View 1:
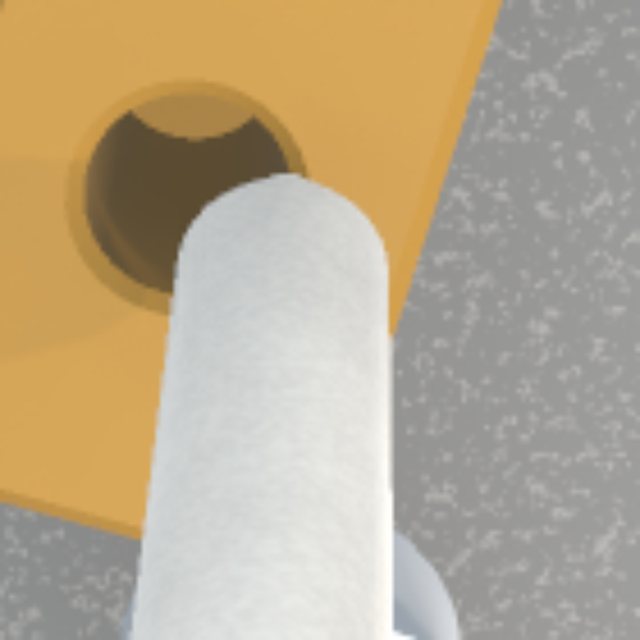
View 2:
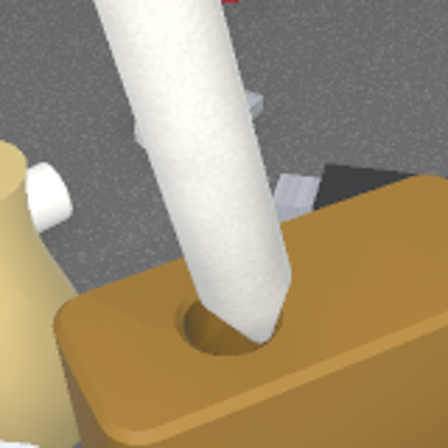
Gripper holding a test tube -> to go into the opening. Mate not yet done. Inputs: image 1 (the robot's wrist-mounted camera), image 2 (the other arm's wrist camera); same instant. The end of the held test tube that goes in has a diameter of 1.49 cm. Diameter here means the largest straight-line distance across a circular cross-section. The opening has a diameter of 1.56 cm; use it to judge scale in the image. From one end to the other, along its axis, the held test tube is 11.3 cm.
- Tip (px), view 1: (286, 195)
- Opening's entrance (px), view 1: (187, 199)
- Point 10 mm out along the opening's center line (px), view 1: (186, 236)
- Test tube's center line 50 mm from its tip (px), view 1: (267, 545)
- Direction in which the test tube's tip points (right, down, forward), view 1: [0.04, -0.43, 0.90]
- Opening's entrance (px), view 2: (229, 315)
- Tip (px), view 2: (260, 333)
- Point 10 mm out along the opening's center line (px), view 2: (225, 272)
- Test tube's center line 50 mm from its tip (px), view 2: (188, 100)
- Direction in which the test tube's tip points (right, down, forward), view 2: [0.18, 0.65, 0.74]
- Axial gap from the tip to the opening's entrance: 1 mm
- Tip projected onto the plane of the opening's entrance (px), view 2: (260, 337)
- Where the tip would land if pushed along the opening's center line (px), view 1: (286, 193)

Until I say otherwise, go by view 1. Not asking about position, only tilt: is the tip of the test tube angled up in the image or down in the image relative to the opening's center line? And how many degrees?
Up, 10 degrees

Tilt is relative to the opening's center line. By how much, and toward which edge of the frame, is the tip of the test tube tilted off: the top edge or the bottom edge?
10° toward the top edge

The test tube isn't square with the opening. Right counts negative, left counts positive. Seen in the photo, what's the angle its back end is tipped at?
2°

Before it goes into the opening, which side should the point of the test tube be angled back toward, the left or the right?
It should be angled back toward the left.

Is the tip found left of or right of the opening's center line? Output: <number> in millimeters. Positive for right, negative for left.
+7

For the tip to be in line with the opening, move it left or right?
Left
